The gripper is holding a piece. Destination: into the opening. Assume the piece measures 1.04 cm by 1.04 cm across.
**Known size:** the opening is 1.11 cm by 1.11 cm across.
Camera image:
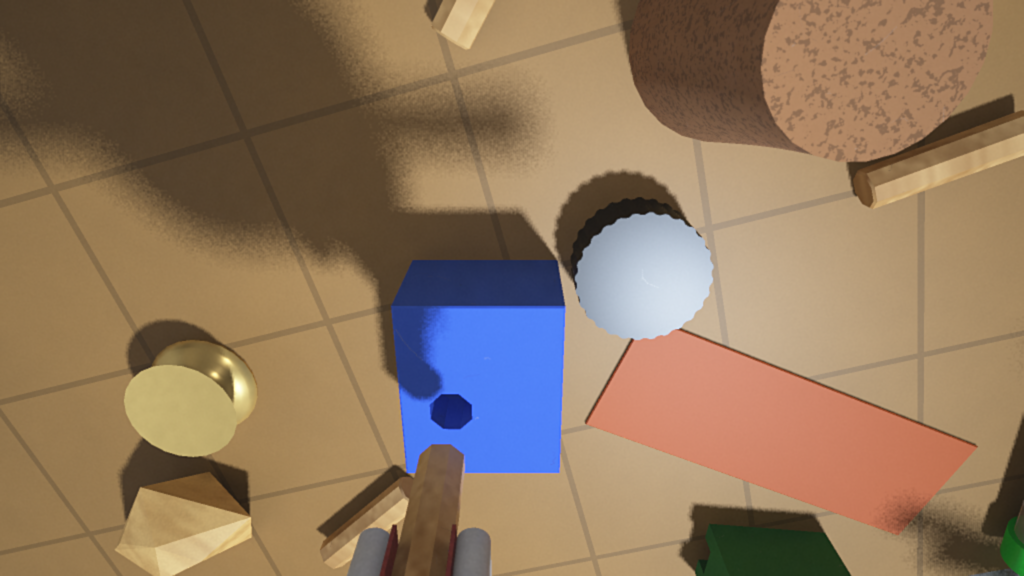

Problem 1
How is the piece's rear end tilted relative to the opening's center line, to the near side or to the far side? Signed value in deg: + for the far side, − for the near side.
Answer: 0
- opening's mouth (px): [451, 411]
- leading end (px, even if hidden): [442, 460]
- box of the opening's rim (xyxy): [429, 394, 472, 429]
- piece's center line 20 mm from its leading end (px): [431, 526]
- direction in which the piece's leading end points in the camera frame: [0.00, -0.39, 0.92]
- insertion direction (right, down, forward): [0.00, -0.39, 0.92]
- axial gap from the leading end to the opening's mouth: 19.1 mm
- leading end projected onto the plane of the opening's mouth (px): [451, 411]
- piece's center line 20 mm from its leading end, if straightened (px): [430, 526]
